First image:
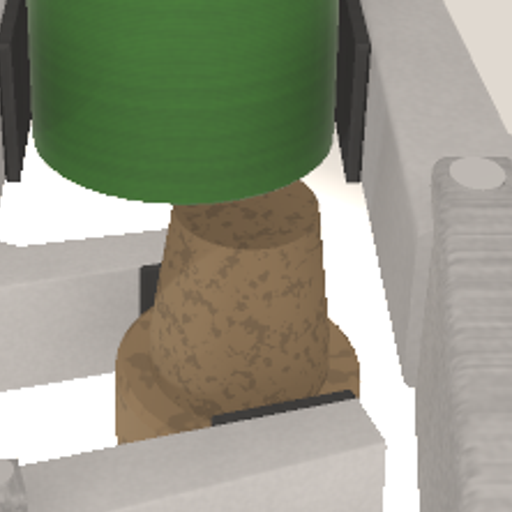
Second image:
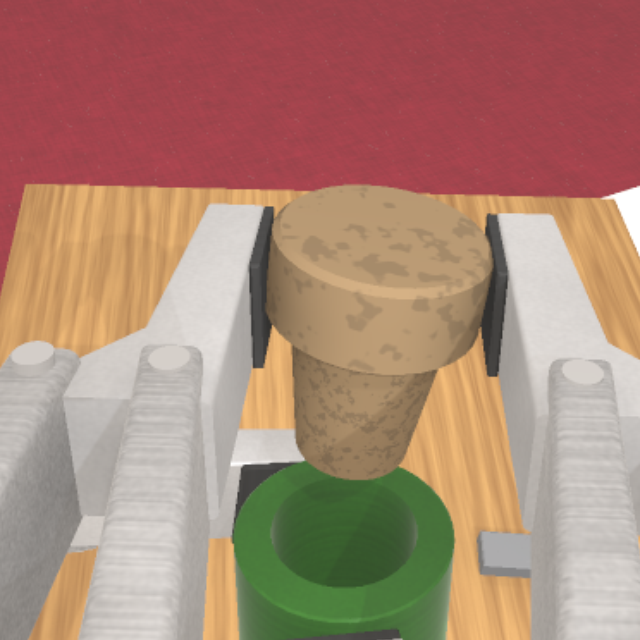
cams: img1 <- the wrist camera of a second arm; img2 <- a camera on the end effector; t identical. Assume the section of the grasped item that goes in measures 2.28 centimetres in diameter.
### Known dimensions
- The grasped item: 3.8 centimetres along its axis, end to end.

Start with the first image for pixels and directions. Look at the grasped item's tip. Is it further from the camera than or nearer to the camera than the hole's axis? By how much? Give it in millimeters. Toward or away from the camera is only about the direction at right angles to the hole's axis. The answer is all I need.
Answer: 3 mm further

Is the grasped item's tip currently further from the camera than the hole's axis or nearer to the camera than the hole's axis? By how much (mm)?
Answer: 3 mm further

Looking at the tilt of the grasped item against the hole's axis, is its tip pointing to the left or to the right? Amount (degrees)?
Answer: 1° right

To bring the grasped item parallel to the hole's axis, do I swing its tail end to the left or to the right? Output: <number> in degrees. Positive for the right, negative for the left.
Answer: 1

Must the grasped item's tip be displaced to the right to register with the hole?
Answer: No

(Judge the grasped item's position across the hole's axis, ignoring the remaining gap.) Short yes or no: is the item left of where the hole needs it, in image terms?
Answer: No

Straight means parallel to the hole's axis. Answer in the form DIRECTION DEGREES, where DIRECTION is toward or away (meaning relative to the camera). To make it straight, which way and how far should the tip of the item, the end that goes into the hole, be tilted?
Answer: away 6

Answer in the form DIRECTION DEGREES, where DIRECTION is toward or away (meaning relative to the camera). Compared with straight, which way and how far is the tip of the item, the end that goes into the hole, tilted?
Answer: toward 6
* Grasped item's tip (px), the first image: (246, 204)
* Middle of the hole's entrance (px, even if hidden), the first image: (183, 132)
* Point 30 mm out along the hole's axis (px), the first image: (183, 350)
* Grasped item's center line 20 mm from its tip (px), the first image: (239, 333)
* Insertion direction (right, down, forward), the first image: [0.00, -0.94, -0.33]
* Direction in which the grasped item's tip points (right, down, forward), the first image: [0.02, -0.90, -0.44]
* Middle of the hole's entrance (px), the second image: (344, 529)
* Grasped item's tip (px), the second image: (351, 440)
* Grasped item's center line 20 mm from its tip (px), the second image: (367, 337)
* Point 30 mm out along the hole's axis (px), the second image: (346, 375)
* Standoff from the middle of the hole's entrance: 11 mm
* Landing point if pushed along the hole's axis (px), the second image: (350, 492)
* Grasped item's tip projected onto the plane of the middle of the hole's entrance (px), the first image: (247, 122)
